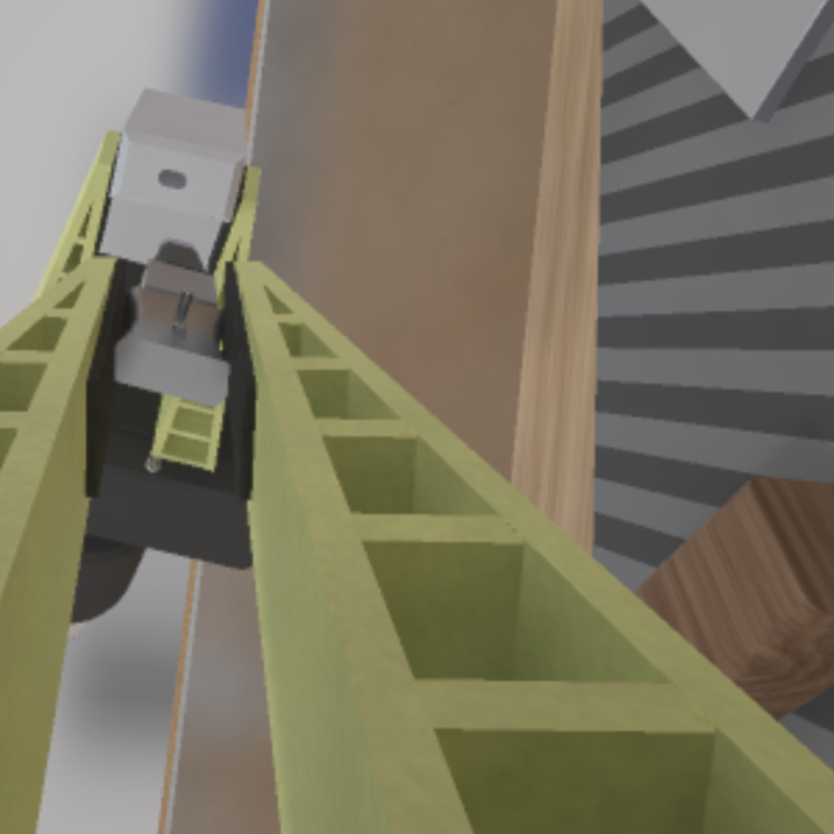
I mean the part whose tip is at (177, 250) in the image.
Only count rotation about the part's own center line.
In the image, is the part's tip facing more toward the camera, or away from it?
Away

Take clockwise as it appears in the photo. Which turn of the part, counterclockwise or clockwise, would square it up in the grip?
Counterclockwise

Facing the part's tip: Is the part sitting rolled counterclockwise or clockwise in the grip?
Counterclockwise
